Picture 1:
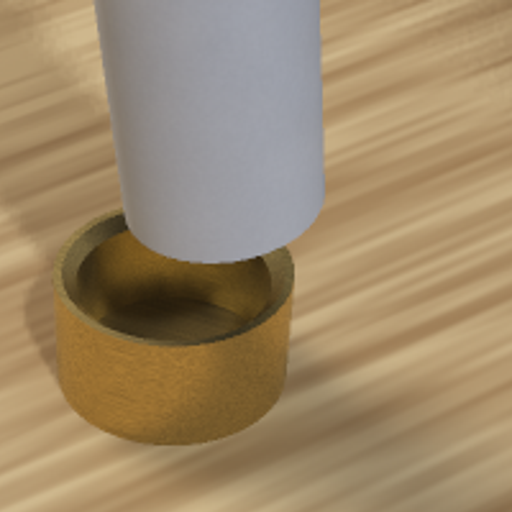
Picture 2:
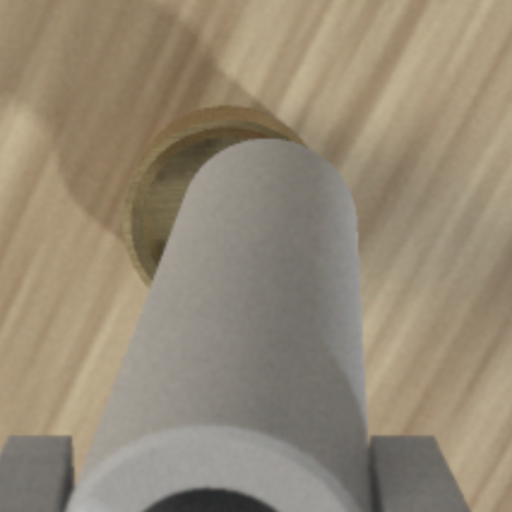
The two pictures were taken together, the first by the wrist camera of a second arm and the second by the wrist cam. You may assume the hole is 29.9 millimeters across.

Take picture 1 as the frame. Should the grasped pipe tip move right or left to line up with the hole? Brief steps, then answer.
Tip at (223, 199), hole at (173, 270)
Gap along the axis ≈ 13.0 mm
Pushed straight in, it lands at (220, 274)
Its miss has a component of 46.8 px right
Scale that way ≈ 6.63 px/mm
Offset = 46.8 / 6.63 = 7.1 mm
Final answer: Left
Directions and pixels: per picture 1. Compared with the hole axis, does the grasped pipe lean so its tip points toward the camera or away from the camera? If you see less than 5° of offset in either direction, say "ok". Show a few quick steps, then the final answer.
If it were straight, the grasped pipe would be seen about 57° from end-on
It's seen about 54° from end-on
Its tail end leans 57 - 54 = 3° toward the camera, so its tip points away from the camera
Final answer: ok
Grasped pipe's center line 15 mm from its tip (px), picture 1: (215, 106)
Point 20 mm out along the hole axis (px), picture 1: (175, 151)
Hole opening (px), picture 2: (227, 223)
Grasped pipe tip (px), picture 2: (268, 224)
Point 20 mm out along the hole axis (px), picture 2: (228, 249)
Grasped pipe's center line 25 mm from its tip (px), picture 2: (260, 274)
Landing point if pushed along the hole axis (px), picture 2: (265, 208)
